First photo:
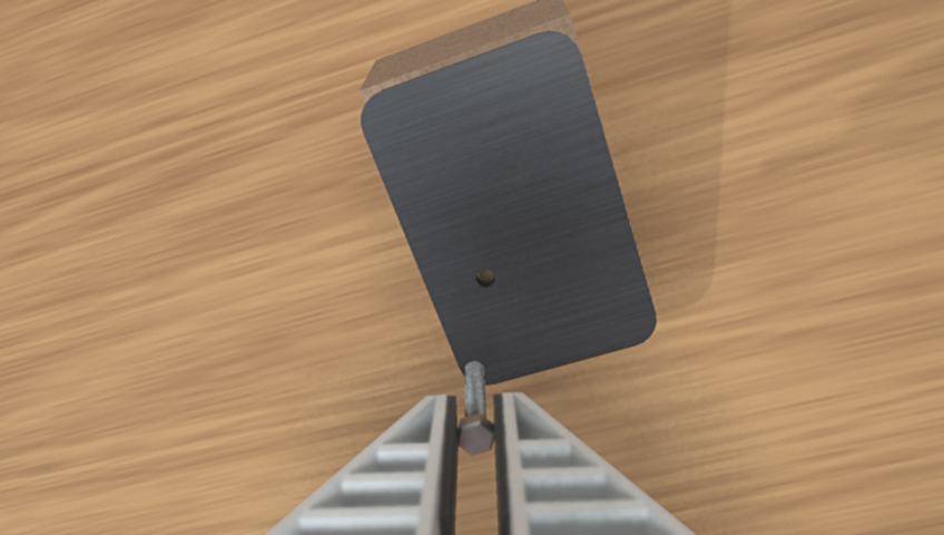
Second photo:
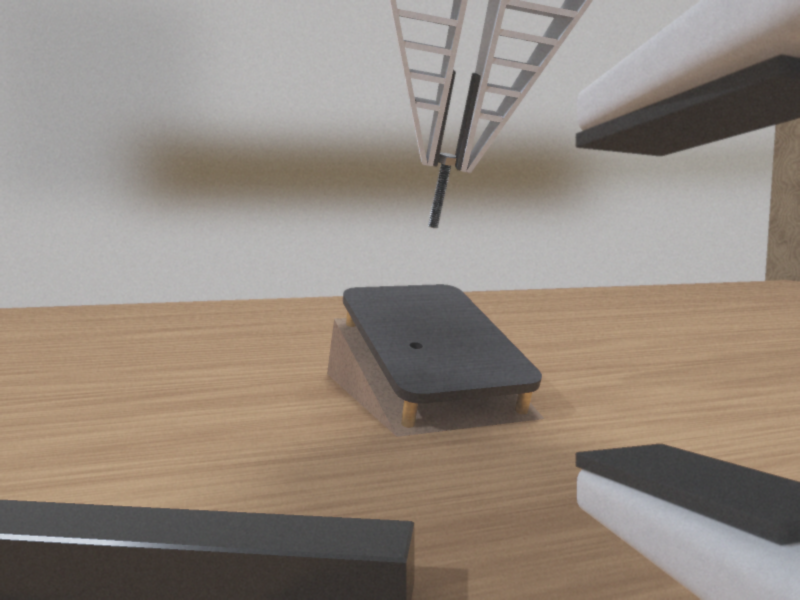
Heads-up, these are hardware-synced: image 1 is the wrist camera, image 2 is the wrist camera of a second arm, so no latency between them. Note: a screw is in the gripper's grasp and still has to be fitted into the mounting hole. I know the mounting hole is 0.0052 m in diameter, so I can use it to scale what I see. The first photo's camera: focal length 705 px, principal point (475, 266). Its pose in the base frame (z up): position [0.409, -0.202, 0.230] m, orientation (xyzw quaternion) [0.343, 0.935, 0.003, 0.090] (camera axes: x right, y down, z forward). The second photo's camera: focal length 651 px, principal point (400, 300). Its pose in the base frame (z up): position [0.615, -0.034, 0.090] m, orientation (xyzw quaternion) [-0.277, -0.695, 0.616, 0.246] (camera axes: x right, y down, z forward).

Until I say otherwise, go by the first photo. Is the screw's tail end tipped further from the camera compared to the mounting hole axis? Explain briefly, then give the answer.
If it were straight, the screw would be seen about 31° from end-on
It's seen about 28° from end-on
Its tail end leans 31 - 28 = 3° nearer to the camera, so its tip points further from the camera
Final answer: No
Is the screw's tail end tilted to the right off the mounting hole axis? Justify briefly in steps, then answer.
Tip at (474, 369)
20 mm back along its center line: (475, 422)
If it were straight, that would be at (467, 426)
The difference has a component of 7.2 px to the right
At about 5.55 px/mm, that's 7.2 / 5.55 = 1.3 mm
Its tail end leans asin(1.3 / 20) = 4° that way, so its tip points to the left
Final answer: Yes
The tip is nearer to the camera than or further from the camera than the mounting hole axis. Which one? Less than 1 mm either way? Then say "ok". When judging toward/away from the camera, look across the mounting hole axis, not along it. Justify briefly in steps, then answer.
The first photo: tip at (474, 369), mounting hole at (485, 278)
The second photo: tip at (432, 226), mounting hole at (416, 345)
Let g be the gap along the axis, d the offset away from the first photo's camera, and s the offset to the right in the first photo
s ≈ 0.0 mm
In the first photo it looks 18.9 mm out along the axis: 0.4 g + 0.92 d = 18.9
In the second photo it looks 42.3 mm out along the axis: 0.88 g - 0.48 d - 0.01 s = 42.3
Solving: g = 47.9 mm, d = -0.3 mm
Final answer: ok
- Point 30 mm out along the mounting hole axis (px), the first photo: (479, 329)
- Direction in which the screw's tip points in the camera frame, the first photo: [-0.01, -0.33, 0.94]
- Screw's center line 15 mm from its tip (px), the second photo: (441, 185)
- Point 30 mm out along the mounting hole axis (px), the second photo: (426, 273)
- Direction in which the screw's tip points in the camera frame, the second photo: [-0.18, 0.91, 0.37]
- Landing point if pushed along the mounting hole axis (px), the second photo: (416, 345)
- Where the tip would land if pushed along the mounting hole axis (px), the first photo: (485, 278)
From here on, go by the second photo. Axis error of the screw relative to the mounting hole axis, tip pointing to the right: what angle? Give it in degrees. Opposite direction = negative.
-4
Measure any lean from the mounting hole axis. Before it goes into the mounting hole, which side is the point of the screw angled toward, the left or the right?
It's angled toward the left.
